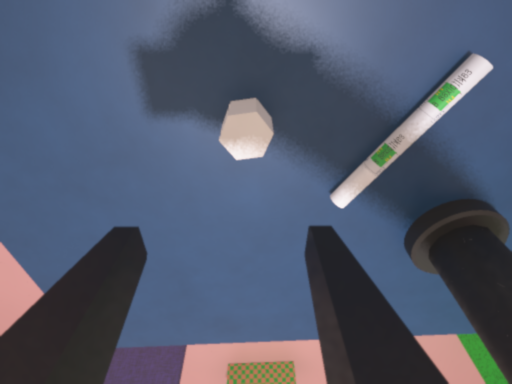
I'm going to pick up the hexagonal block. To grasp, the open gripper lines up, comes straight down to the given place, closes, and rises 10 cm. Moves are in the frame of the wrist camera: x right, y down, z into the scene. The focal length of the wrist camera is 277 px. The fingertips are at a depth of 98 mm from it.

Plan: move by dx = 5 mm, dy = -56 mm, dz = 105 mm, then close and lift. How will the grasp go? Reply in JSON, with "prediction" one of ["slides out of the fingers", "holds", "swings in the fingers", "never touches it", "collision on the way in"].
{"prediction": "holds"}

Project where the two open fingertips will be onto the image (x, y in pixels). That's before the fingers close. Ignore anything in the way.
(208, 139) and (287, 139)

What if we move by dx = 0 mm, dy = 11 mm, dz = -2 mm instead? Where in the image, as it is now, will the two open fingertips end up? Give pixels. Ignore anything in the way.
(141, 272) and (307, 271)

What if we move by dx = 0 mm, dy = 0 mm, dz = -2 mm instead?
(140, 241) and (307, 240)

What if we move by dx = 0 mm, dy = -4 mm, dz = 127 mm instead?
(206, 207) and (278, 207)

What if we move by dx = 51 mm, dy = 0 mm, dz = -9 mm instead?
(289, 245) and (469, 244)

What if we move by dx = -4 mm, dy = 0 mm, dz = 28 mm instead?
(160, 229) and (287, 228)

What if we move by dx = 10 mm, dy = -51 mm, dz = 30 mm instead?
(190, 119) and (315, 119)

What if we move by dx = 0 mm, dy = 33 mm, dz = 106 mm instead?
(201, 260) and (280, 260)
